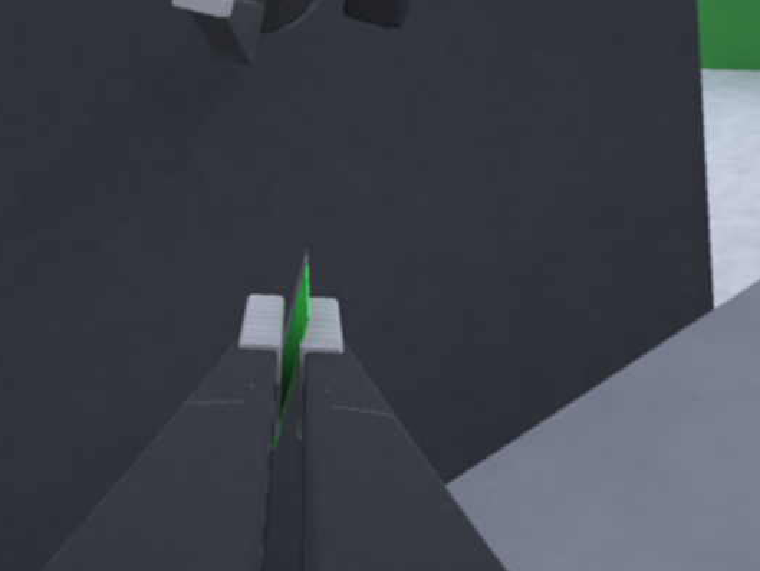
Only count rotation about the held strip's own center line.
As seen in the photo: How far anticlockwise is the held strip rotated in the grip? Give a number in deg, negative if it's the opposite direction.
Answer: -11
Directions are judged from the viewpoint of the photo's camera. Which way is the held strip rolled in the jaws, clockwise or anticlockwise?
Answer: clockwise
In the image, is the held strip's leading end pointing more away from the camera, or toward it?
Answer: away
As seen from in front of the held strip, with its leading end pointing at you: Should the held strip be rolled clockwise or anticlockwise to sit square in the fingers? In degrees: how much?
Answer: clockwise, 11°
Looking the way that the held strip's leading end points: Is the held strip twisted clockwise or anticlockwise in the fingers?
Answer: clockwise
